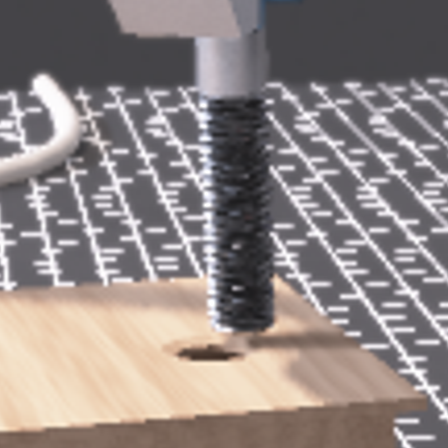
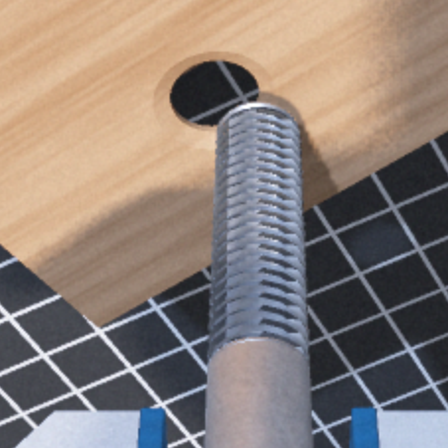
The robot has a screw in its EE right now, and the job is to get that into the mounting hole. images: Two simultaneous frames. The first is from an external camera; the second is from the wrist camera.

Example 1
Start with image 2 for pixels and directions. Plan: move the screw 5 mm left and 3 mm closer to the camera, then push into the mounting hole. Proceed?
Not yet. Tilt the screw's rear end 5 deg right, pivoting on its leading end. Then make that move, and push it straight in.
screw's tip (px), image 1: [242, 324]
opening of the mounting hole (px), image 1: [212, 348]
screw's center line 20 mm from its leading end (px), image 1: [237, 189]
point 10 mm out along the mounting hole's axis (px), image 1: [211, 279]
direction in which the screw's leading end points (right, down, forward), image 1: [0.03, 0.90, 0.44]
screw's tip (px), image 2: [258, 132]
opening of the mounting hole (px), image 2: [215, 101]
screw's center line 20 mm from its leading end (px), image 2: [258, 260]
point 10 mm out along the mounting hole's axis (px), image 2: [221, 159]
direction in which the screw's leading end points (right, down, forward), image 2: [0.00, -0.54, 0.84]
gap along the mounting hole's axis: 2 mm
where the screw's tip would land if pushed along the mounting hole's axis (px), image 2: [256, 118]
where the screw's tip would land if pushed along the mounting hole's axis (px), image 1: [242, 341]
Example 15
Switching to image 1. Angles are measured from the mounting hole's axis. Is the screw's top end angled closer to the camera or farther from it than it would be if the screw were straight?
It's angled closer to the camera.
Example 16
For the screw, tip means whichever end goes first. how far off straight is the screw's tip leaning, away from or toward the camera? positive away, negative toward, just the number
+5°
